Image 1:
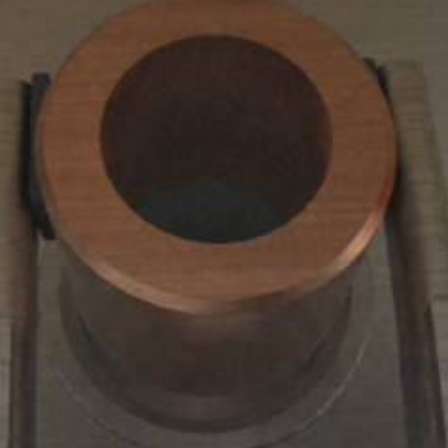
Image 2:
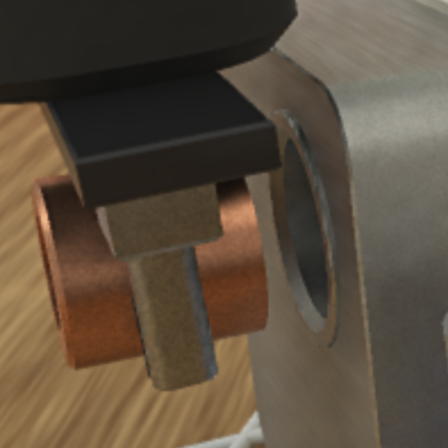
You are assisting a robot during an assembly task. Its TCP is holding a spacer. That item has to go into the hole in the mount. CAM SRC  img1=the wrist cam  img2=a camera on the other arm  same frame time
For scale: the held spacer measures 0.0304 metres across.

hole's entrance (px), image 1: (205, 287)
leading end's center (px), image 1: (208, 261)
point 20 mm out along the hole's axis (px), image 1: (209, 222)
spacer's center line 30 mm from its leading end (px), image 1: (216, 136)
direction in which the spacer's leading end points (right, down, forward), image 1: [0.15, 0.36, 0.92]
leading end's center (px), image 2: (243, 240)
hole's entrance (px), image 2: (296, 230)
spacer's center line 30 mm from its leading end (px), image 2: (52, 275)
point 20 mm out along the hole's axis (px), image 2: (175, 253)
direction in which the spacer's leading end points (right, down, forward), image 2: [0.91, -0.19, 0.37]
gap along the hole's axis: 0.90 cm
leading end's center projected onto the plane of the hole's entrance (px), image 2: (296, 230)
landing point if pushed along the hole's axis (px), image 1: (206, 287)
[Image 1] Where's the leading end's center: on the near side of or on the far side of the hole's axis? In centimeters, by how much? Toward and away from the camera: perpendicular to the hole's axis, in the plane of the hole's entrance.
0.00 cm
